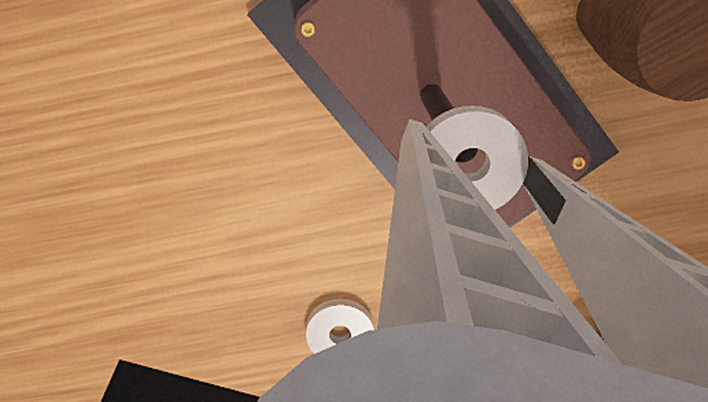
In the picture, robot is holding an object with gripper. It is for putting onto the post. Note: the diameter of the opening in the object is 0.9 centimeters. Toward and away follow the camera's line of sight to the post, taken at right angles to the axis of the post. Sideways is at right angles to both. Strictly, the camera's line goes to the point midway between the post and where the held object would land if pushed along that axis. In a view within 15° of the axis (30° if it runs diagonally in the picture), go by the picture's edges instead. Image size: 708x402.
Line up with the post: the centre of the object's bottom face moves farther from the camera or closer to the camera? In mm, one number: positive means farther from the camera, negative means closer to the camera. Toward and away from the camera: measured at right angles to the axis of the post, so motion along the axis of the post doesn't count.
-0.6
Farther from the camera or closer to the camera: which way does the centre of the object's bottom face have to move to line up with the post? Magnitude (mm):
closer, 0.6 mm
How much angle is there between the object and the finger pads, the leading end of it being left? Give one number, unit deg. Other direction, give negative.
-0.1
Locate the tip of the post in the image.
[464, 150]
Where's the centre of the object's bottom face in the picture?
[468, 157]
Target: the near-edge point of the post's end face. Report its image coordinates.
[460, 143]
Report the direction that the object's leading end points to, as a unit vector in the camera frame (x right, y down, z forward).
[0.00, -0.28, 0.96]
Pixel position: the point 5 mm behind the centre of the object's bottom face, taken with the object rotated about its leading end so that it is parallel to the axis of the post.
[472, 164]
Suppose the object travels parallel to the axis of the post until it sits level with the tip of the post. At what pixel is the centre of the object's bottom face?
[465, 152]
